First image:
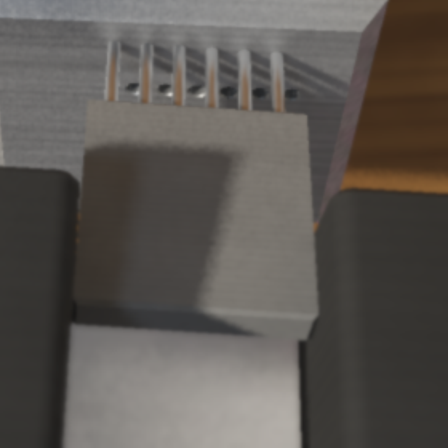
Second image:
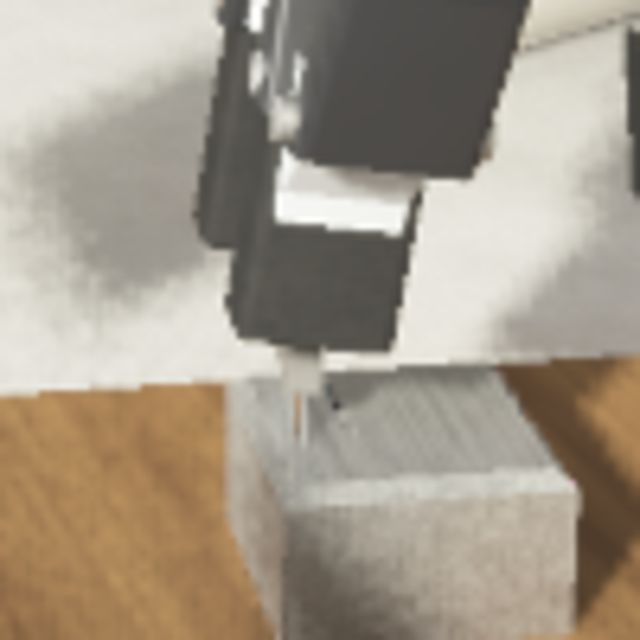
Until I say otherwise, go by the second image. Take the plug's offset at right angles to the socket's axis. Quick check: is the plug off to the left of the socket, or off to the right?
It's off to the left.

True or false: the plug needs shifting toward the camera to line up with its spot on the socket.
False

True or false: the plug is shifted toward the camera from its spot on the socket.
True

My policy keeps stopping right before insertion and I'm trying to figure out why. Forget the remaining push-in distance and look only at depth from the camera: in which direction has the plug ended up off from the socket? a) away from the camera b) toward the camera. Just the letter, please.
b

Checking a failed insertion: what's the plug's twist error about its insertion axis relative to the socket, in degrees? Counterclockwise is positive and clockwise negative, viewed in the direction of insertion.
-2.7°

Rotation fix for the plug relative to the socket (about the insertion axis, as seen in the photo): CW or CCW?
CCW
